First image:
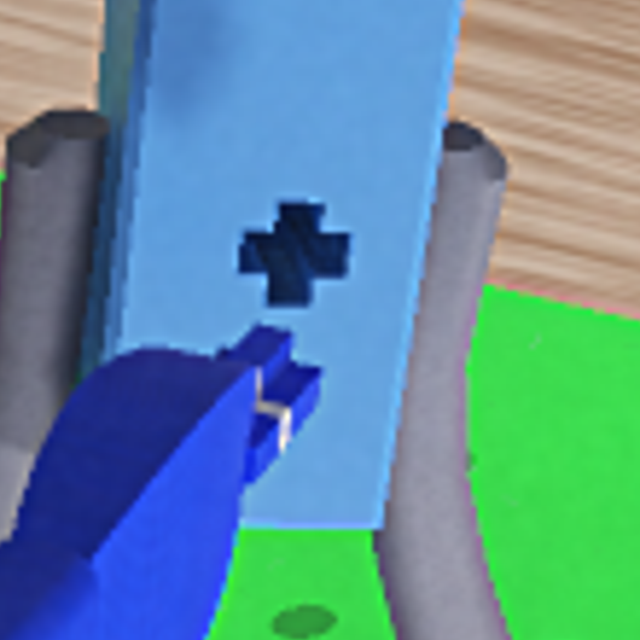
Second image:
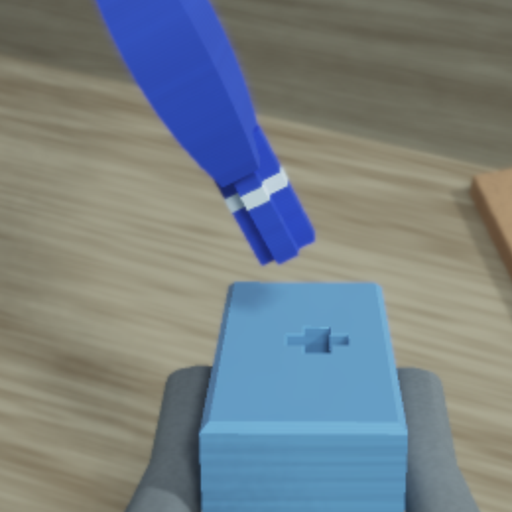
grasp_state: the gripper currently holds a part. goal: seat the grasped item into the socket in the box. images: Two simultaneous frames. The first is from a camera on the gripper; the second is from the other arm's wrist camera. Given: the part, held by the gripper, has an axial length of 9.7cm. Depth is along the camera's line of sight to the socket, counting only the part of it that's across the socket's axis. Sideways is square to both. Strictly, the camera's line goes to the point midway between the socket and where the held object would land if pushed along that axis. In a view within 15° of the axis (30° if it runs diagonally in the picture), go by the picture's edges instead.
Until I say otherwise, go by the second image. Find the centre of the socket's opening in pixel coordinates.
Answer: (316, 339)
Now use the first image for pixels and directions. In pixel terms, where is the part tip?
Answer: (270, 374)
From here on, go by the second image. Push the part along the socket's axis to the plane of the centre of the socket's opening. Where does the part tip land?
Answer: (289, 351)
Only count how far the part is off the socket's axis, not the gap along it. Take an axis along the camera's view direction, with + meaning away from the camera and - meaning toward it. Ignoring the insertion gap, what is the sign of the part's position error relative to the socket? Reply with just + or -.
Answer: -
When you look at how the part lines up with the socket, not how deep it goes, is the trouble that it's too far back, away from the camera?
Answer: No
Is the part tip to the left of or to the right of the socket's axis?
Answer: Left
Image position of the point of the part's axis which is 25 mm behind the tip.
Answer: (181, 50)
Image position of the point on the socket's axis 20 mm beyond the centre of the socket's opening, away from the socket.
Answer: (319, 180)
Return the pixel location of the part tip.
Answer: (289, 250)
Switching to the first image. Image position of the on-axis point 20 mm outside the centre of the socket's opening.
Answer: (349, 372)
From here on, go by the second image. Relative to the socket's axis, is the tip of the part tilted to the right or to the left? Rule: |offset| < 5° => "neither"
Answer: Right
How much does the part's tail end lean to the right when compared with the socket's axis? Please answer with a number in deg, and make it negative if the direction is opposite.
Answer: -27
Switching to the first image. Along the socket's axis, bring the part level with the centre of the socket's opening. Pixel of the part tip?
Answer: (239, 299)
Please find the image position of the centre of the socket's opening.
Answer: (293, 254)
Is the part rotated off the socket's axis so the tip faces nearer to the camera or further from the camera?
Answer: Further
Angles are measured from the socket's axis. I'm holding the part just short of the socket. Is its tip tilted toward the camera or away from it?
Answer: Away from the camera.
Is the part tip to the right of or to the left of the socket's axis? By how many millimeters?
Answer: Left, 4.6 mm
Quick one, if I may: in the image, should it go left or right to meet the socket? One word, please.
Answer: right
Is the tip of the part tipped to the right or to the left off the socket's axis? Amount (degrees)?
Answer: Right, 24°
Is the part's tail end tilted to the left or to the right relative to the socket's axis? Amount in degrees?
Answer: Left, 24°
